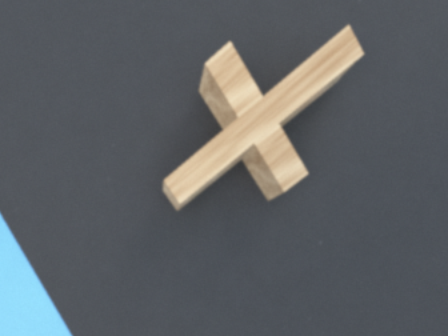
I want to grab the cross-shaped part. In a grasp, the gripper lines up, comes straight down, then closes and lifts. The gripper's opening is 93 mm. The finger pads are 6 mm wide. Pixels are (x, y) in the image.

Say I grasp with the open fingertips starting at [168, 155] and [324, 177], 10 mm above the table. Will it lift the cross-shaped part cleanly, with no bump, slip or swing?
Yes
